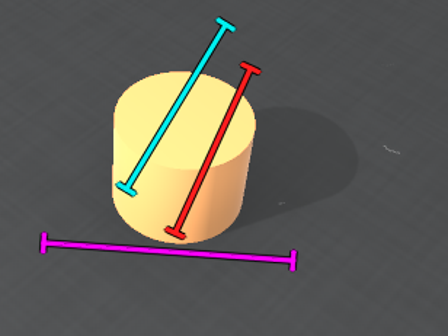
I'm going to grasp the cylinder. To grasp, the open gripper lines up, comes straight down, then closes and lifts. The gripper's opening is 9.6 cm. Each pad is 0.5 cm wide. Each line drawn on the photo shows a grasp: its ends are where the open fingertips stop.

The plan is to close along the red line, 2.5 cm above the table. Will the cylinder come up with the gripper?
Yes
